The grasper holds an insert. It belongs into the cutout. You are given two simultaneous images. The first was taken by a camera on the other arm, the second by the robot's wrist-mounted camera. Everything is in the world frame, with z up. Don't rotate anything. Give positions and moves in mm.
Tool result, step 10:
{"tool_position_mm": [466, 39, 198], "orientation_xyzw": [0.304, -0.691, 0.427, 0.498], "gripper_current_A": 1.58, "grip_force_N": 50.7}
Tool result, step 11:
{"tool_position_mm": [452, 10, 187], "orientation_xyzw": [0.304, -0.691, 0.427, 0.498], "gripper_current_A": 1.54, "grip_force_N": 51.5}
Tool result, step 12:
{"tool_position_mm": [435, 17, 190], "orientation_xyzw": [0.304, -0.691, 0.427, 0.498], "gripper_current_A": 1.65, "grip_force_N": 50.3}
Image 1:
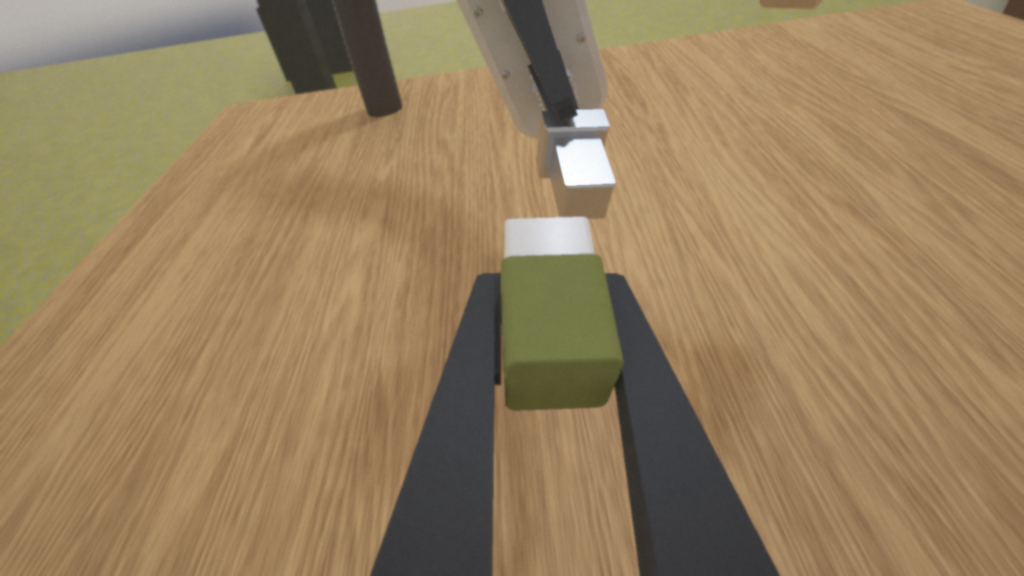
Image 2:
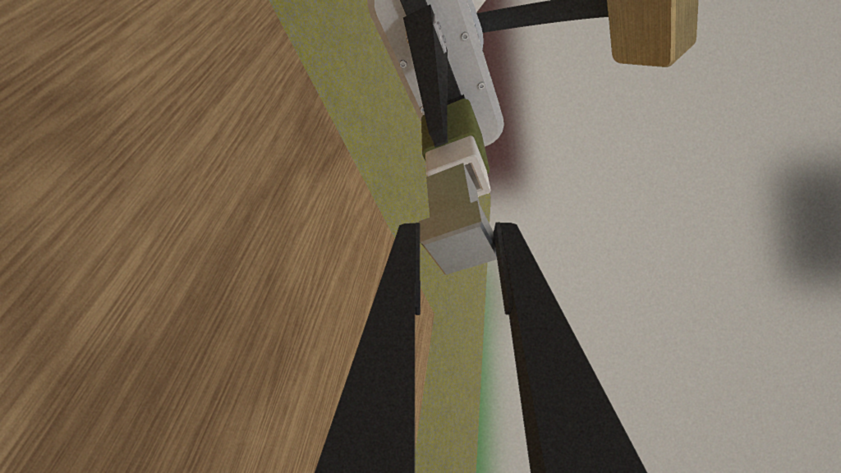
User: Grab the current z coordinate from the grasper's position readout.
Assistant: 190

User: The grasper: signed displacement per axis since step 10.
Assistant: [-31, -22, -8]

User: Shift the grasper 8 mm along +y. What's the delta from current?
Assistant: [0, 8, 0]
